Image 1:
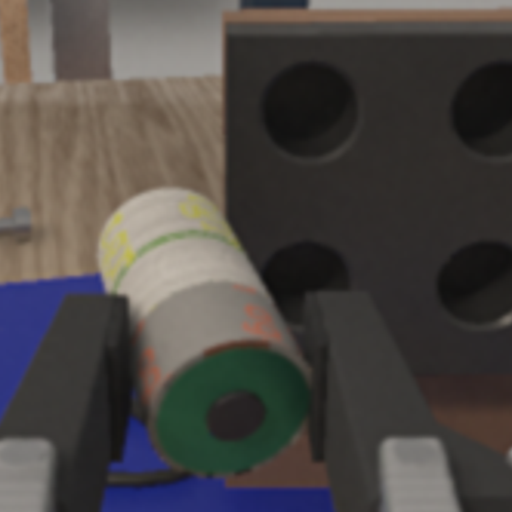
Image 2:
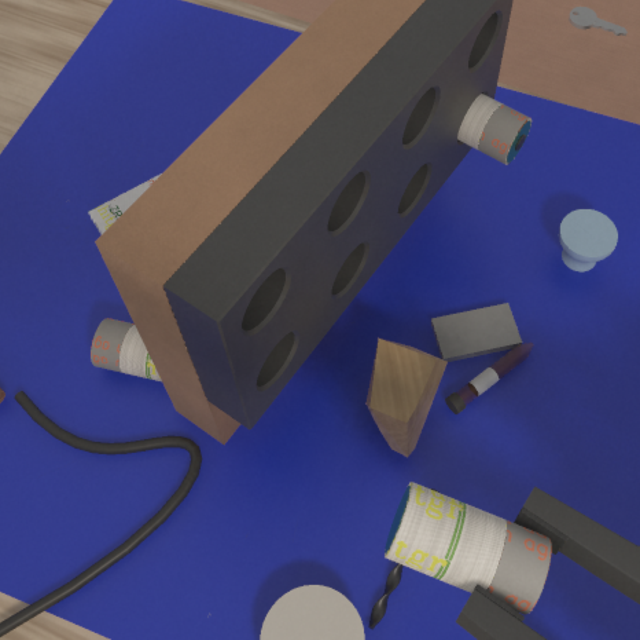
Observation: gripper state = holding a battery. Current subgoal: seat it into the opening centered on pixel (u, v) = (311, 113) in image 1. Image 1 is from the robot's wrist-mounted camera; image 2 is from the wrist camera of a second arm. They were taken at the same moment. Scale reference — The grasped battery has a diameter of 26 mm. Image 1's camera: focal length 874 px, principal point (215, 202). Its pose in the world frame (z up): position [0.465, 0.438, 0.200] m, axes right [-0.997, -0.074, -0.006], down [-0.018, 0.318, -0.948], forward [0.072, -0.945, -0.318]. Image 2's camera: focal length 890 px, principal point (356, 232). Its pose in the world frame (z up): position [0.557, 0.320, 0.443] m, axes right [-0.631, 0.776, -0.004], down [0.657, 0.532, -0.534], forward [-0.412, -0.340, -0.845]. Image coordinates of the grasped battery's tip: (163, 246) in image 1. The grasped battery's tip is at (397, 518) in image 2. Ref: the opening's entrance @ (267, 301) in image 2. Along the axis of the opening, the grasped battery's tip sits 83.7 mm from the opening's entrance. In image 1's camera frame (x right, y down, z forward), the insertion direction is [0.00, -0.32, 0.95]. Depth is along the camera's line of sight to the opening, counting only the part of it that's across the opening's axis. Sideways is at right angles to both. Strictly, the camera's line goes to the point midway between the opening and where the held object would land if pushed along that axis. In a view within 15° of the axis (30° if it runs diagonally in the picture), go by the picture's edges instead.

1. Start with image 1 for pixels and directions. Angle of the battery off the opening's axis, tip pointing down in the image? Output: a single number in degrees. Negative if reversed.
-9
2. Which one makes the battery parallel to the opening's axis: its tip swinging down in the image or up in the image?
down
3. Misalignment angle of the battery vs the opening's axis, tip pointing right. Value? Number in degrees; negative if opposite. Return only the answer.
-15
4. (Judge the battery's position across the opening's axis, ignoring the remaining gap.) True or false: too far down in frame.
True
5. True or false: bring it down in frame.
False
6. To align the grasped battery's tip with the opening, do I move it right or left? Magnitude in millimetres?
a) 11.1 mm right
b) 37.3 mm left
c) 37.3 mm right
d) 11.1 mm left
c
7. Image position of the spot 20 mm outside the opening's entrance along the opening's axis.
(319, 130)
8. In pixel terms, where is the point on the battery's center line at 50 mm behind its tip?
(234, 413)
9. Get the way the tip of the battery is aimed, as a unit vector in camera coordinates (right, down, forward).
[-0.26, -0.45, 0.86]
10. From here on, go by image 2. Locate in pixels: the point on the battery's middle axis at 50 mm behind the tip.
(537, 575)
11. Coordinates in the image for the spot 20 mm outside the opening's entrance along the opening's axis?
(309, 329)
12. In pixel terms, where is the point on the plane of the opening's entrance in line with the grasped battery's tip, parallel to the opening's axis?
(206, 386)
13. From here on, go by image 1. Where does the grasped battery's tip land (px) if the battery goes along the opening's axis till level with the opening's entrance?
(179, 140)
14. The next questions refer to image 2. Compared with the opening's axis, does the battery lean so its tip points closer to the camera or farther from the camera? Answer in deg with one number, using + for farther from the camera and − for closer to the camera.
-13
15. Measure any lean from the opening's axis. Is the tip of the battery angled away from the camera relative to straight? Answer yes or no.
no
